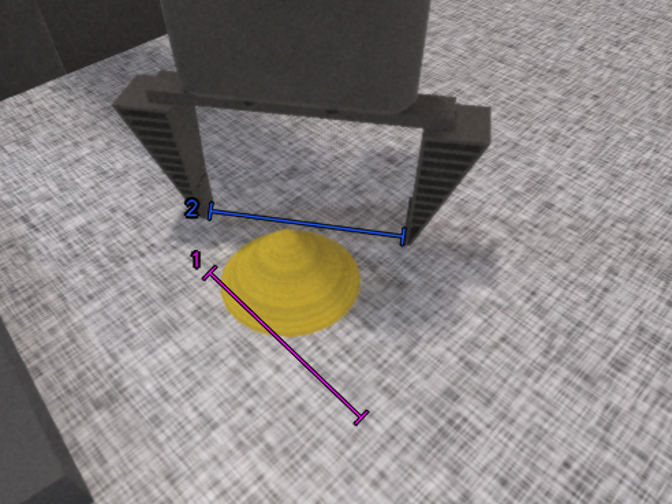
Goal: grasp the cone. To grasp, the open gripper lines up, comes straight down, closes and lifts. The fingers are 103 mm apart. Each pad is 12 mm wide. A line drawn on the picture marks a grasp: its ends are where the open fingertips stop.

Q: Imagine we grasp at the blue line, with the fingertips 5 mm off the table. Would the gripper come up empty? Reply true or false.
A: true
